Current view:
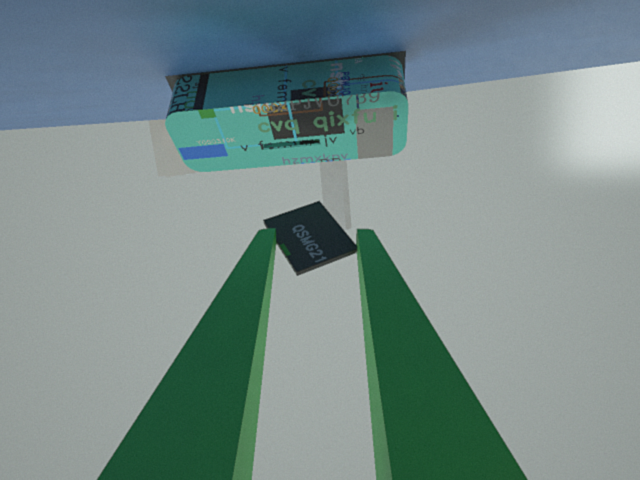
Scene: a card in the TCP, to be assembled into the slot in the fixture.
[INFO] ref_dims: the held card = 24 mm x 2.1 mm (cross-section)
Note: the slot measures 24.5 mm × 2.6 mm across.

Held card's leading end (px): (291, 211)
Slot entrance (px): (290, 144)
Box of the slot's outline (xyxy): [262, 139, 319, 149]
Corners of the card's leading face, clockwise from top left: (262, 219), (319, 200), (319, 204), (263, 223)
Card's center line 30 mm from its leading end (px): (326, 258)
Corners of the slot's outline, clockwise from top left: (262, 144), (318, 139), (319, 144), (263, 149)
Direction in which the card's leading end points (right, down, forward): [-0.44, -0.58, 0.68]
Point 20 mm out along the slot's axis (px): (289, 179)
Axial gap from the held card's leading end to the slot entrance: 36.5 mm
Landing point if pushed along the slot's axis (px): (293, 144)
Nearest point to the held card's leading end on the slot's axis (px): (288, 211)
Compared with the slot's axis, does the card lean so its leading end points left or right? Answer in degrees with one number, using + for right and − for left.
-24
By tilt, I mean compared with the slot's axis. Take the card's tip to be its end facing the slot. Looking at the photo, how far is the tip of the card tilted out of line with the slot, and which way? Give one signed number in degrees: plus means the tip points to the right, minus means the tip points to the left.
-24°
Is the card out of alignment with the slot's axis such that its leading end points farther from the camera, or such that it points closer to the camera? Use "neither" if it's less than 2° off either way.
Farther
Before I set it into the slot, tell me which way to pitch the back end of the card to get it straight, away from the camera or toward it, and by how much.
Away from the camera by 18°
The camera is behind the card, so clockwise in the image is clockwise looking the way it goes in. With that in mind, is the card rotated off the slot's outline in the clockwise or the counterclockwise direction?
It's rotated off in the clockwise direction.
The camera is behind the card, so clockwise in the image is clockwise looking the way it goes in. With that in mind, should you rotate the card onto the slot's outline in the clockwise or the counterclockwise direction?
Rotate it in the counterclockwise direction.
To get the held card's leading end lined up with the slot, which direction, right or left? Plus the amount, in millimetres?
Left, 1.3 mm
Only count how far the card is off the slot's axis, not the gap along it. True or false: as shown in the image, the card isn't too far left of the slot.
True
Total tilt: 30°
